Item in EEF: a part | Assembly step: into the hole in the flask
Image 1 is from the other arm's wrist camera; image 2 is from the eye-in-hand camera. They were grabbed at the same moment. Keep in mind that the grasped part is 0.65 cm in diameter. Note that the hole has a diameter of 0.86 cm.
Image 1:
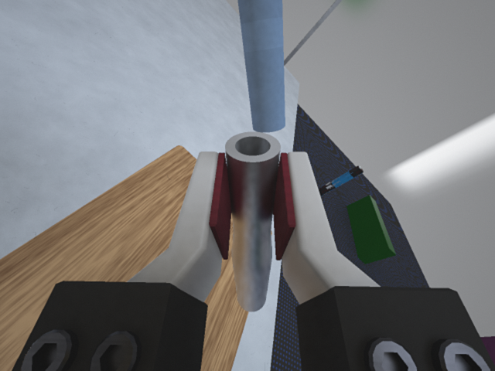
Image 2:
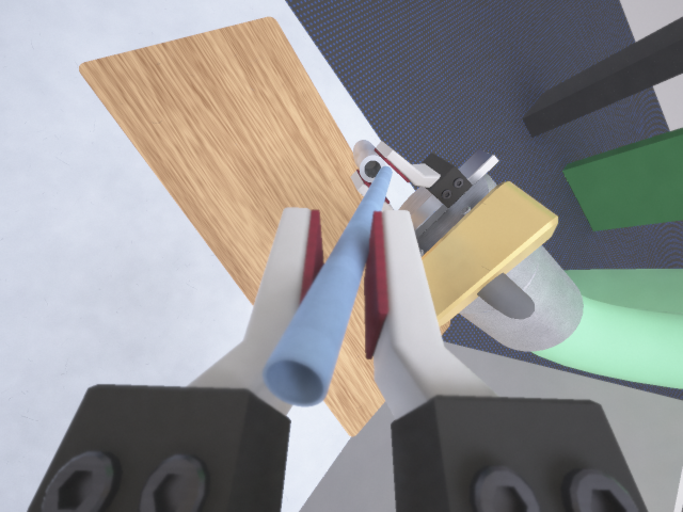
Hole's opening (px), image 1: (252, 145)
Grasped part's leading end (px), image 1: (268, 126)
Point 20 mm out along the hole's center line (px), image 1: (253, 47)
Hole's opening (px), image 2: (372, 169)
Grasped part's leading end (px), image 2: (385, 173)
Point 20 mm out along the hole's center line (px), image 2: (376, 176)
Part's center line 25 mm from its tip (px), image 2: (381, 182)
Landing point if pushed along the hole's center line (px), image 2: (383, 170)
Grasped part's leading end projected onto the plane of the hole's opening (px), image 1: (266, 157)

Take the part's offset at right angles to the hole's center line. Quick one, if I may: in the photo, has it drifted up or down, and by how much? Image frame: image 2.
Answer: Down, 1 mm

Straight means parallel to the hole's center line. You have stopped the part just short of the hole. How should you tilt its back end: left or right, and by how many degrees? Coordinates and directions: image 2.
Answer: Right, 11°

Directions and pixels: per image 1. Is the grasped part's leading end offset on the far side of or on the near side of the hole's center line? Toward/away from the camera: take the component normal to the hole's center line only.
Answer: Near side

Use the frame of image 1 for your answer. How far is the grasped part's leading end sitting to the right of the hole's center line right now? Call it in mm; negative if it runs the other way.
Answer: 3

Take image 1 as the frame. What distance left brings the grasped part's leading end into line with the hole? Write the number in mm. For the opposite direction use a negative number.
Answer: 3
